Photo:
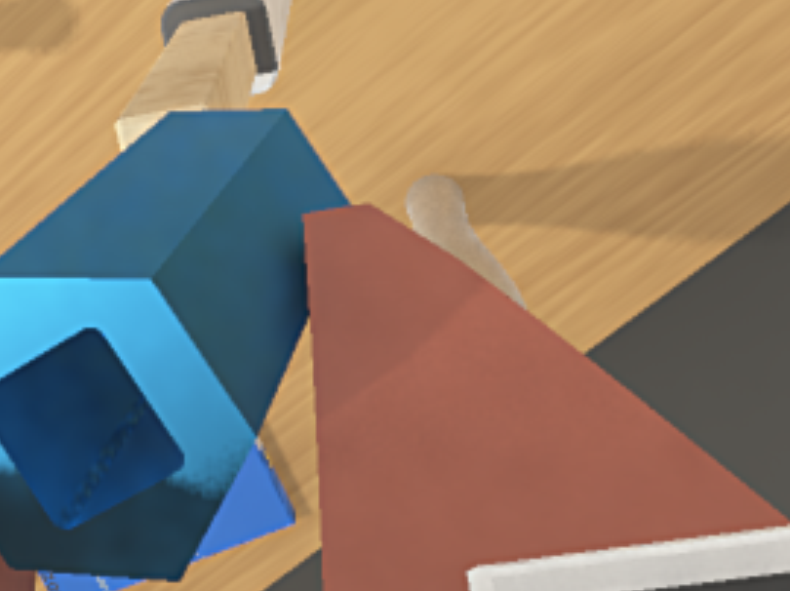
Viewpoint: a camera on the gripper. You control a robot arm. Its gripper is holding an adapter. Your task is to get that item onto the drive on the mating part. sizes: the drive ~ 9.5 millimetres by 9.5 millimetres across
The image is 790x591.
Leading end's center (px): (236, 210)
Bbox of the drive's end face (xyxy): [120, 112, 218, 205]
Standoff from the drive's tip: 11.0 mm
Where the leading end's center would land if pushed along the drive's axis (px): (245, 173)
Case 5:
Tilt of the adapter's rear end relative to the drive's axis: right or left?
Left
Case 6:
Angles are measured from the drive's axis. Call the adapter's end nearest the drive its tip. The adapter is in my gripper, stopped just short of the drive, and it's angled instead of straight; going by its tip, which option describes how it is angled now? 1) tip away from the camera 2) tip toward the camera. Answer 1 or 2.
2
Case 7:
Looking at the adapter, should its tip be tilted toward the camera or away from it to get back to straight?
away
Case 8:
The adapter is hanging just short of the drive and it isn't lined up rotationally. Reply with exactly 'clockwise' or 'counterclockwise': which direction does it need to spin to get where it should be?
clockwise
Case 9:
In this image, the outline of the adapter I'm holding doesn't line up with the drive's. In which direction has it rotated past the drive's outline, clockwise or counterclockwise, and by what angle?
Counterclockwise, 23°.
